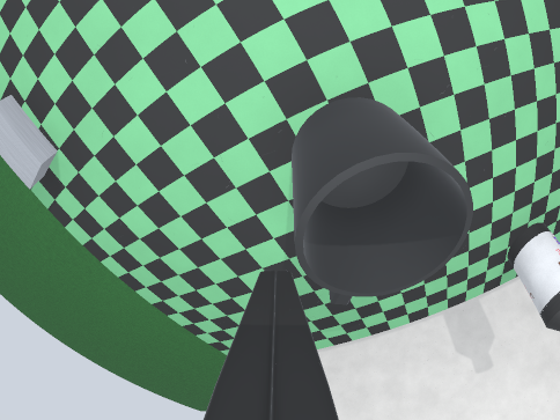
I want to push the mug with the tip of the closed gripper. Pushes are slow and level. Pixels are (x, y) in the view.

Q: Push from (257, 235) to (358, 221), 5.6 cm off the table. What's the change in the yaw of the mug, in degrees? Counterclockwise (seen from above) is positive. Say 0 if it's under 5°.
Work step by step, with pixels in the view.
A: In the view, it goes mostly right.
The center of mass is at (363, 192). Projected to the push's height, it's at (372, 217).
The push's line passes through the center of mass.
Pushing right, through the center of mass, slides it with almost no turn.
Answer: 0
